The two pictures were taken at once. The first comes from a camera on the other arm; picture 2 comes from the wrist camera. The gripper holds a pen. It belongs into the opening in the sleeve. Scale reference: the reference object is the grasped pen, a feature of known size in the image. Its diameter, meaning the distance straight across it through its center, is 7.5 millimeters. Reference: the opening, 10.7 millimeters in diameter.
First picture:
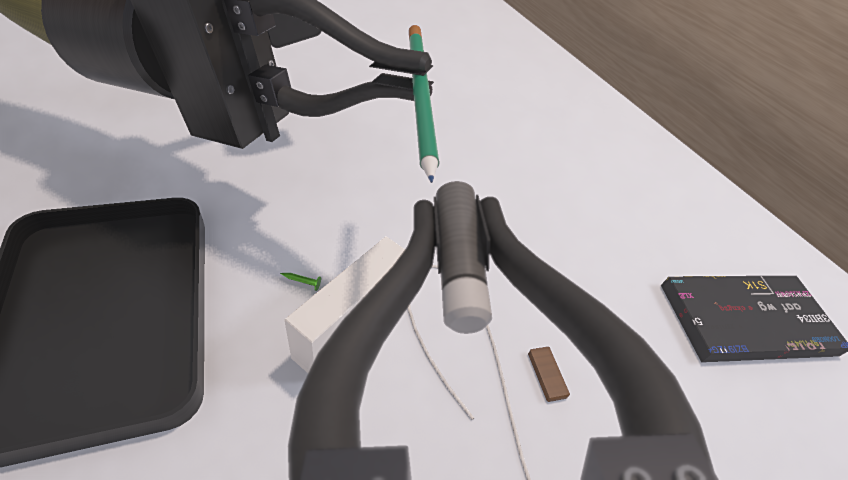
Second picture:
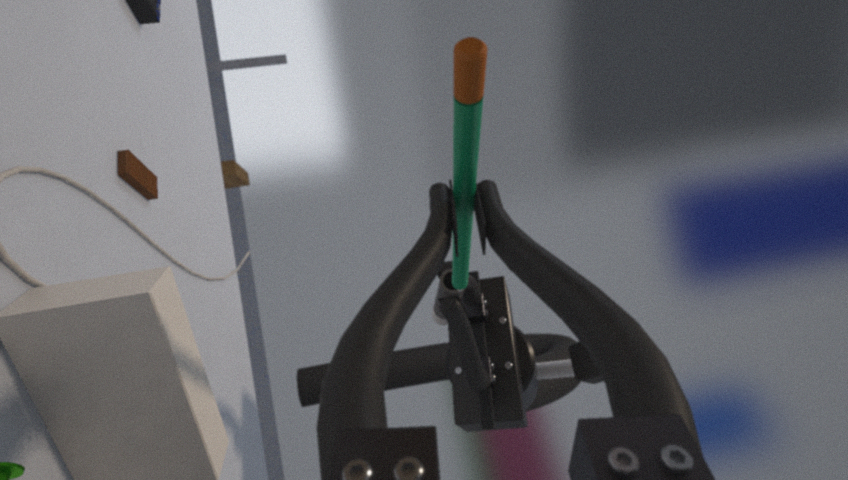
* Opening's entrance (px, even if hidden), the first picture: (455, 194)
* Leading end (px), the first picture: (431, 182)
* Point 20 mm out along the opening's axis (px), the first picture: (451, 157)
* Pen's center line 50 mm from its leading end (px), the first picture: (423, 113)
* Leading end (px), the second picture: (459, 291)
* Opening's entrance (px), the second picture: (453, 280)
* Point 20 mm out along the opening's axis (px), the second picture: (458, 263)
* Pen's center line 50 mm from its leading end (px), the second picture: (461, 247)
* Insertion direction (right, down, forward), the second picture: [-0.07, 0.49, 0.87]
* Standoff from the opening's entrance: 4.7 mm
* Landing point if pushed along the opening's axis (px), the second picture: (458, 295)
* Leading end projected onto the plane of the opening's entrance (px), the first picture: (432, 191)
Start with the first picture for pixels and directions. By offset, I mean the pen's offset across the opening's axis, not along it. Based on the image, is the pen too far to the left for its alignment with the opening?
Yes
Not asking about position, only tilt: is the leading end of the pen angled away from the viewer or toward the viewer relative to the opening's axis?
Toward
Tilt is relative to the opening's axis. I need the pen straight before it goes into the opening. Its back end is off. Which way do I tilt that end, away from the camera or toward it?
Toward the camera.
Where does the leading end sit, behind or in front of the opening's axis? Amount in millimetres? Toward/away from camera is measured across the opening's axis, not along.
In front, 2.6 mm
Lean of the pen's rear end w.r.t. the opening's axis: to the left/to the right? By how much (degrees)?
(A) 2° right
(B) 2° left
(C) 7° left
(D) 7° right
B
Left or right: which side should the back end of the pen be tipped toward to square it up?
Right
